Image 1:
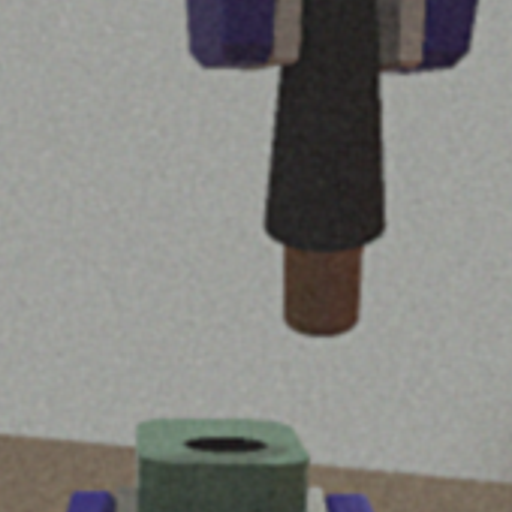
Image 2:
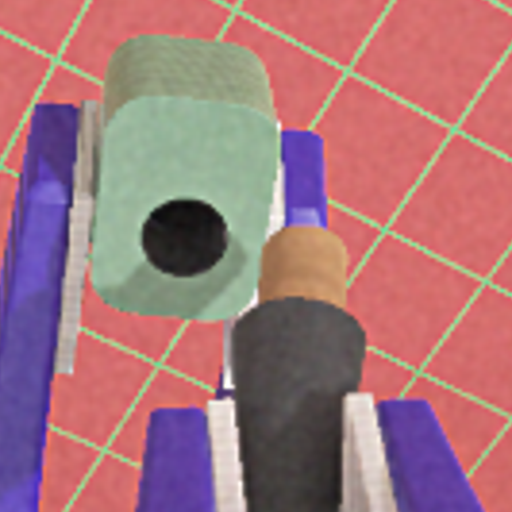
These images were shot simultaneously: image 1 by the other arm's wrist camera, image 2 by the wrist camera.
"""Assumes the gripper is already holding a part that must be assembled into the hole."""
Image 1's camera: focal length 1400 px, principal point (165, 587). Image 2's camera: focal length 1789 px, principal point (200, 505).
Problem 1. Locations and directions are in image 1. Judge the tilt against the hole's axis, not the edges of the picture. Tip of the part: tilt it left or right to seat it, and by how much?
Left by 2°

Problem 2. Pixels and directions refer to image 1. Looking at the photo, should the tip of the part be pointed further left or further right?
It should be pointed further left.

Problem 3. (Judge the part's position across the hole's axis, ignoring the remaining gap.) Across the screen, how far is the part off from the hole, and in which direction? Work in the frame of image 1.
9.1 mm to the right

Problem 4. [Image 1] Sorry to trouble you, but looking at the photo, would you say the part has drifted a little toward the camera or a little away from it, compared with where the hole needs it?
away

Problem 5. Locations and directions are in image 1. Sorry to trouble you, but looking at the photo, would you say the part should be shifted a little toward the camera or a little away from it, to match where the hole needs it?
toward

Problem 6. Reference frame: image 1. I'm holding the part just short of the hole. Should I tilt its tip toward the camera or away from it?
Toward the camera.

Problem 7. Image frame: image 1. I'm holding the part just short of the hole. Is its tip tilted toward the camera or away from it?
Away from the camera.

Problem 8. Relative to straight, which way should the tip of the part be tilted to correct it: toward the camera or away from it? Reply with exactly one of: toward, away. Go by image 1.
toward
